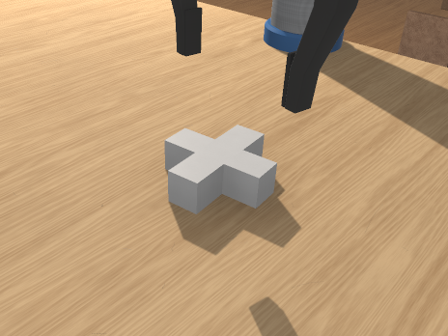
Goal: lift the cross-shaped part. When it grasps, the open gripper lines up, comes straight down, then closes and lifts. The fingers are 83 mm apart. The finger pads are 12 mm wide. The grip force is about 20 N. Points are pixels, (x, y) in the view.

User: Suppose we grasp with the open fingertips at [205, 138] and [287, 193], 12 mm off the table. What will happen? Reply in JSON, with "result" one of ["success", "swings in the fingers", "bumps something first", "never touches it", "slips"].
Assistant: {"result": "success"}
